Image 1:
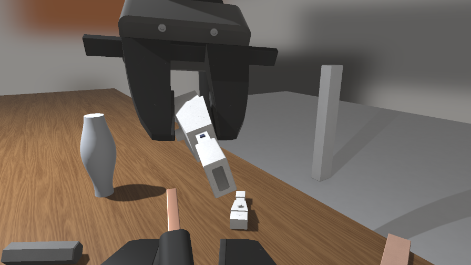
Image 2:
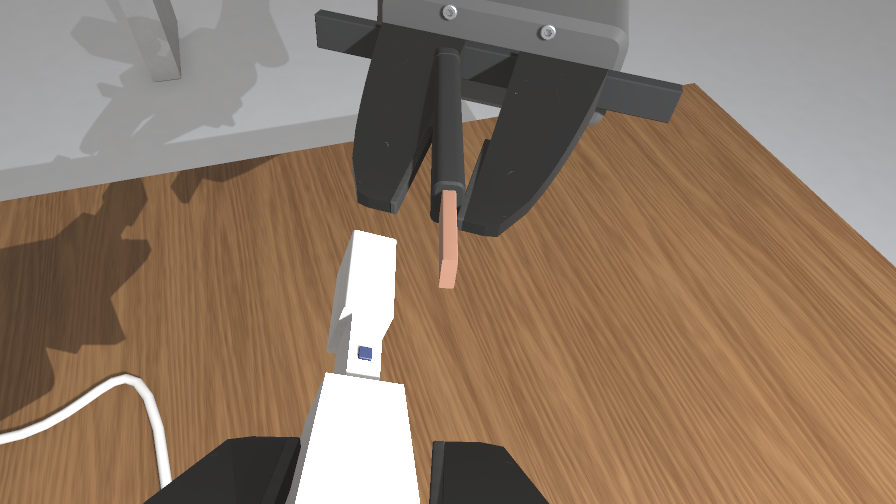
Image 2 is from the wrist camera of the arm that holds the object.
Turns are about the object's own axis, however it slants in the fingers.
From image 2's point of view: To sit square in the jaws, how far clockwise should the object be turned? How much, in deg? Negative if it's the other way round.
-20.8
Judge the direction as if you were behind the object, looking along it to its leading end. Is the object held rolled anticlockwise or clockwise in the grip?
Clockwise
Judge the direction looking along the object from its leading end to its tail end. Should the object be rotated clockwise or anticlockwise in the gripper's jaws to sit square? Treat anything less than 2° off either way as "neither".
Clockwise
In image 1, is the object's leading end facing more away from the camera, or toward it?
Toward
